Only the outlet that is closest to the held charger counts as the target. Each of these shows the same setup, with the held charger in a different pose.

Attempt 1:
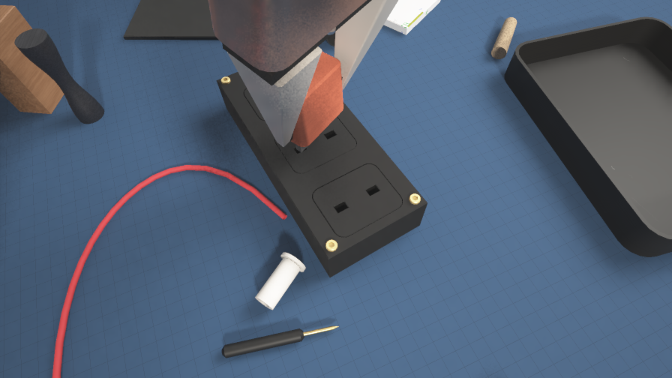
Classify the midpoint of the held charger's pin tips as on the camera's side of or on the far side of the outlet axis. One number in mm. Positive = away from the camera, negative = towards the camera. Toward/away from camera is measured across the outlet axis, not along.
-2
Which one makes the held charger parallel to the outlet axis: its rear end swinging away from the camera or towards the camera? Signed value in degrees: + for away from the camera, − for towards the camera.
0
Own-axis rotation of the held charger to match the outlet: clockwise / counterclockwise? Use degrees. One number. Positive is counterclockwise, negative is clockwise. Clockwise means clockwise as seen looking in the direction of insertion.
-22
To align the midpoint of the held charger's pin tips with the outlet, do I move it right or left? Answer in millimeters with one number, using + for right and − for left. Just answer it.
1
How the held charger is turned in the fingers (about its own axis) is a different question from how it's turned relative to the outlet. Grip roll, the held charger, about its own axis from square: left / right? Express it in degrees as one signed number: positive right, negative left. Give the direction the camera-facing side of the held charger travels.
0
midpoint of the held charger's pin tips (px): (313, 136)

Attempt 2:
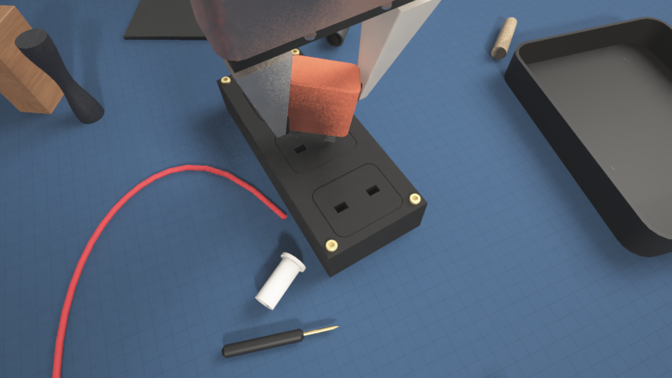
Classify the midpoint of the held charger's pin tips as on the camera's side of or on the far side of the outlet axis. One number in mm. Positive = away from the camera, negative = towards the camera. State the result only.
-1
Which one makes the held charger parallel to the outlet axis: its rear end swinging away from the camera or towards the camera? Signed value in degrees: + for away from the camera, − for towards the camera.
-2
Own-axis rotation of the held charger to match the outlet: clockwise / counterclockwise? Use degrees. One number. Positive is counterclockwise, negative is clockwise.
32
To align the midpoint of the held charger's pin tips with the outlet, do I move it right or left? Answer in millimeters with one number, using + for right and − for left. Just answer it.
2
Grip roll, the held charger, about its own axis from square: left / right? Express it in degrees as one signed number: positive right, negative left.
-32
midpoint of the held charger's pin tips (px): (312, 137)
